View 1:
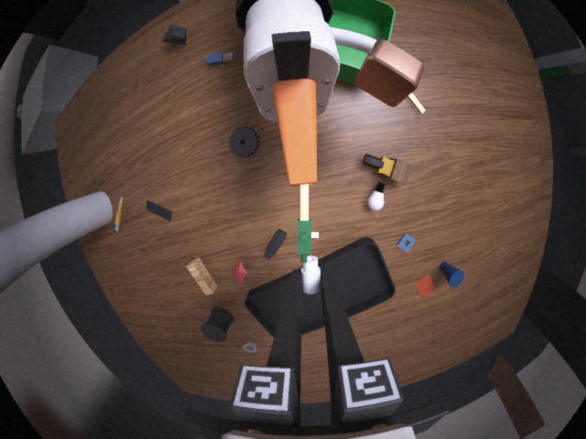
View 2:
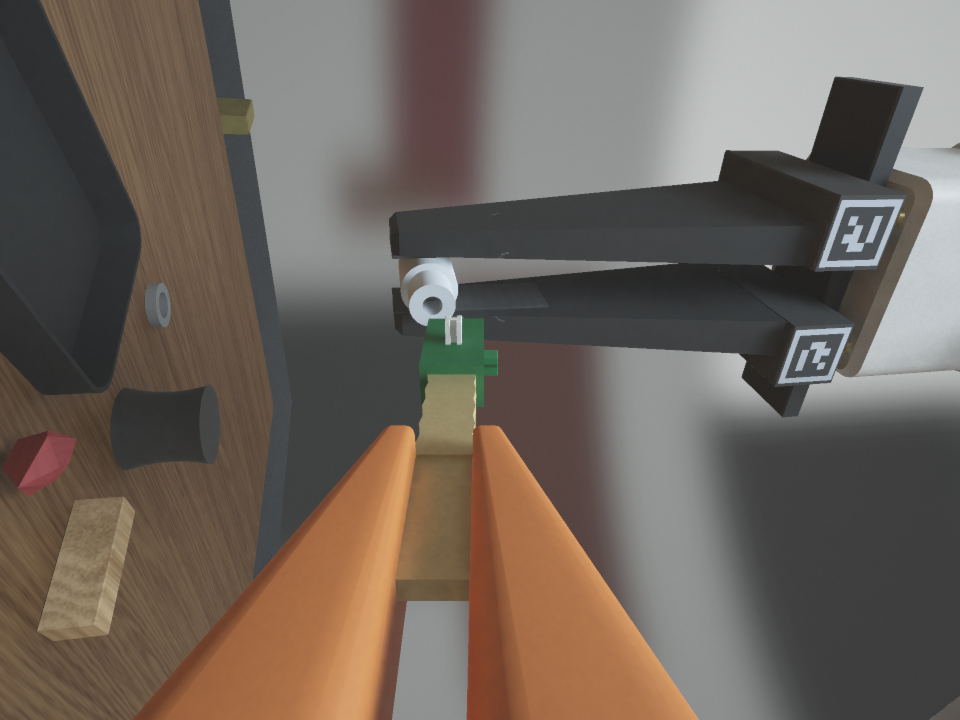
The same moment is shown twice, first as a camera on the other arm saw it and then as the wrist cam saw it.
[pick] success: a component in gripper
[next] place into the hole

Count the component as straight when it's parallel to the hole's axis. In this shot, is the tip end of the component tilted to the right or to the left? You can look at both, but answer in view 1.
It's tilted to the left.
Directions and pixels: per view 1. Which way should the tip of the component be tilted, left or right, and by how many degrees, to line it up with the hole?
Right, 3 degrees
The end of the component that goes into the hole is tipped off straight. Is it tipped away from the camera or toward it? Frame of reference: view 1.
toward
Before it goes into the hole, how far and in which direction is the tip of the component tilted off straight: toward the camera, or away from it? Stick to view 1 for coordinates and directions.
9° toward the camera
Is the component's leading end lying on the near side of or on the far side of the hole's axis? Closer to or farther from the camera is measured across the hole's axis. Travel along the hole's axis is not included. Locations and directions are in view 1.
Near side
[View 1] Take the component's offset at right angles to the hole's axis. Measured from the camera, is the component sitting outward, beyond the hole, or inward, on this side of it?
Inward
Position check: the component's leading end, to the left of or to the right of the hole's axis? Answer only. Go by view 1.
Left
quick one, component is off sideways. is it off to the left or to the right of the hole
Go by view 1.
to the left
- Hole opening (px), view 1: (310, 258)
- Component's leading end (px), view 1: (304, 262)
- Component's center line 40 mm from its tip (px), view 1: (304, 199)
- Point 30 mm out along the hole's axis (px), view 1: (308, 214)
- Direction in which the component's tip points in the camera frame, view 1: [0.00, 0.99, 0.12]
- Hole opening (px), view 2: (432, 305)
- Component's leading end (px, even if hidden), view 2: (458, 323)
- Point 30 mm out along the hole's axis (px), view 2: (446, 381)
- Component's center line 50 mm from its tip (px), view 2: (444, 465)
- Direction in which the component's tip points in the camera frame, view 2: [0.00, -0.47, 0.88]
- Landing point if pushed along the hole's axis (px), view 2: (457, 322)
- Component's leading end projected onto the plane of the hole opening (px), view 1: (304, 262)
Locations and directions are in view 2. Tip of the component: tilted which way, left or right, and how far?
8° to the right
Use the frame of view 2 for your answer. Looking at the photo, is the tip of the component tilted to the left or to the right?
To the right.
